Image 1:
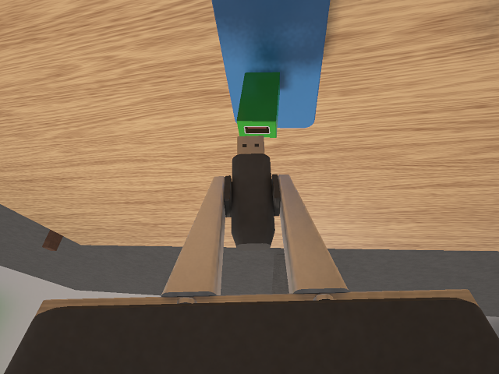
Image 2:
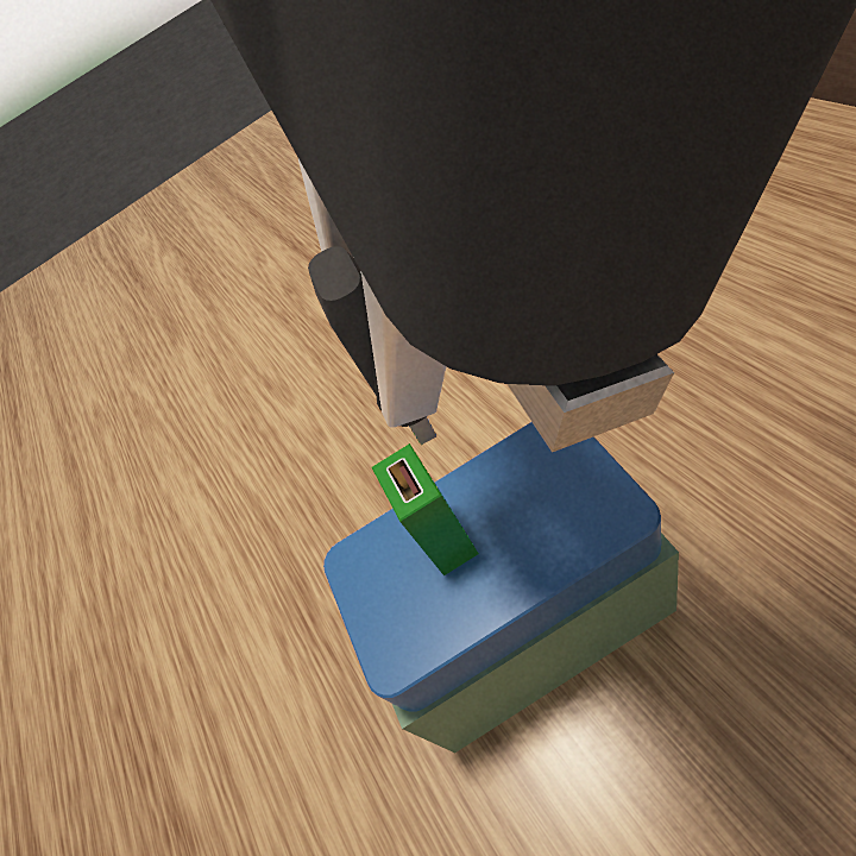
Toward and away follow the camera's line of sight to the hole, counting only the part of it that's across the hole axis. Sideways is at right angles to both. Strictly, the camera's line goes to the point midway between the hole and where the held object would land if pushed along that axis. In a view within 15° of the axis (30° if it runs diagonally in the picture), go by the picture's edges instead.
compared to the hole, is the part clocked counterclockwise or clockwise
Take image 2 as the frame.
clockwise
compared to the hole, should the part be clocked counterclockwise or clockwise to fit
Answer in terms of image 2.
counterclockwise
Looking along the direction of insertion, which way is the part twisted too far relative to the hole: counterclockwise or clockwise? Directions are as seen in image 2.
clockwise
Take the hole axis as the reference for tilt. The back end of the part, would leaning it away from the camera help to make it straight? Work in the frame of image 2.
Yes
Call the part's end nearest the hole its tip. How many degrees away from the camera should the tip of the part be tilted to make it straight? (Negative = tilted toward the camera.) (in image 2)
-7°
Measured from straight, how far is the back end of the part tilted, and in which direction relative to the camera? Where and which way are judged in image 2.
7°, toward the camera
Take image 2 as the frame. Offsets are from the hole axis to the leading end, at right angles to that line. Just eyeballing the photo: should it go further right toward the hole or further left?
It should go further left.
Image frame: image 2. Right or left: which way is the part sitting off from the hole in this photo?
right
